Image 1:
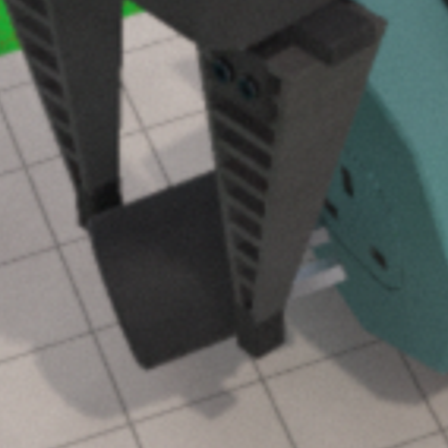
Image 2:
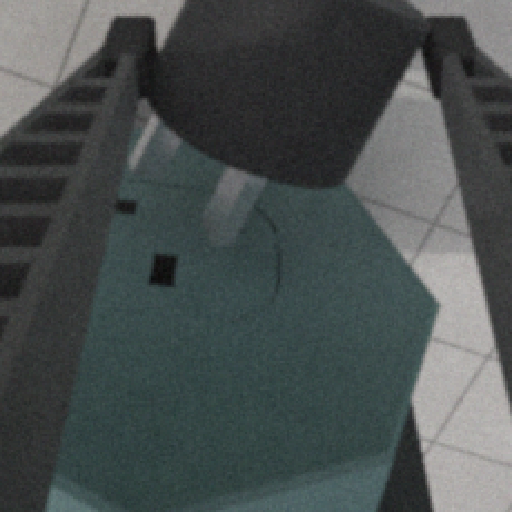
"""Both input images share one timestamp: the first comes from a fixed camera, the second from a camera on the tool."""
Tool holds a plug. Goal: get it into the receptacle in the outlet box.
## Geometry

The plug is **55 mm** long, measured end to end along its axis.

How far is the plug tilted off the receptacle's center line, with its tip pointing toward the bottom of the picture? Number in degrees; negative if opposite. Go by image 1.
6
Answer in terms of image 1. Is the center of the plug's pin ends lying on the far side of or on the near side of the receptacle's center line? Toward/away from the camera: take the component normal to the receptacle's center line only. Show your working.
Image 1: tip at (322, 214), receptacle at (350, 204)
Image 2: tip at (203, 212), receptacle at (168, 243)
Let g be the gap along the axis, d the offset away from image 1's camera, and s the offset downward in image 1
s ≈ -1.0 mm
In image 1 it looks 7.1 mm out along the axis: 0.94 g + 0.33 d = 7.1
In image 2 it looks 5.7 mm across the axis (right is positive): 0.68 d - 0.73 s = 5.7
Solving: g = 5.0 mm, d = 7.3 mm
Answer: Far side
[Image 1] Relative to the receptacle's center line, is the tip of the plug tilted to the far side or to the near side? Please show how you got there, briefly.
If it were straight, the plug would be seen about 71° from end-on
It's seen about 89° from end-on
Its back end leans 89 - 71 = 18° to the far side, so its tip points to the near side
Answer: Near side
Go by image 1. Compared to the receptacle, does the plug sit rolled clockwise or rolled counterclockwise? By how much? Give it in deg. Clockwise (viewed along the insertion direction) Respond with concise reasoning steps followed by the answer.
Across its tip, its midline runs from (307, 174) to (337, 253)
Matched to the receptacle, that would run from (310, 182) to (333, 244)
So it's rolled about 19° counterclockwise
Answer: Counterclockwise, 19°
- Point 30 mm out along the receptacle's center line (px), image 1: (244, 258)
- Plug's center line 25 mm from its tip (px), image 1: (226, 251)
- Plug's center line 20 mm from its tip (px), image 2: (248, 125)
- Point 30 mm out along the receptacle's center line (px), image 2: (192, 109)
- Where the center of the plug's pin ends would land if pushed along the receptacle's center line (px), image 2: (199, 232)
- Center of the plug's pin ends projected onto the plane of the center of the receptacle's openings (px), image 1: (339, 205)
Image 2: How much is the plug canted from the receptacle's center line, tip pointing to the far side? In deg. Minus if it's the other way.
-9
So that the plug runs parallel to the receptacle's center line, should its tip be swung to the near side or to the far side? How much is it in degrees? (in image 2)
Far side, 9°
